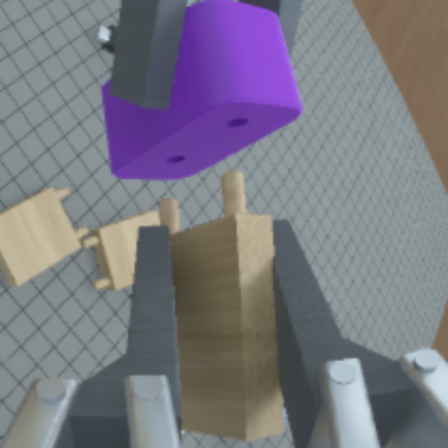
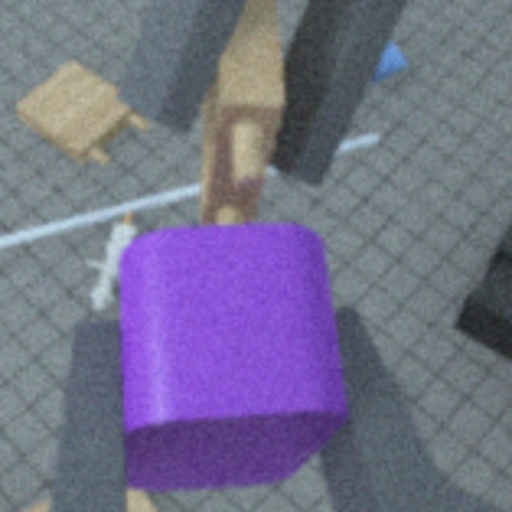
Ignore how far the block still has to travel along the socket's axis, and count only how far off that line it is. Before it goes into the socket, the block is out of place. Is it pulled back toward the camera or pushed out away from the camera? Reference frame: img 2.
Pushed out
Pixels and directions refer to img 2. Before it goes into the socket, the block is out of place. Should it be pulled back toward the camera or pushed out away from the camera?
Pulled back
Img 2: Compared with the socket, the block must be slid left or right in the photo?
Left
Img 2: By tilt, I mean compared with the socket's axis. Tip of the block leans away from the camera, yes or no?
No
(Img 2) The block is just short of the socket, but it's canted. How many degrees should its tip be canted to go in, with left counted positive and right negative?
-5°
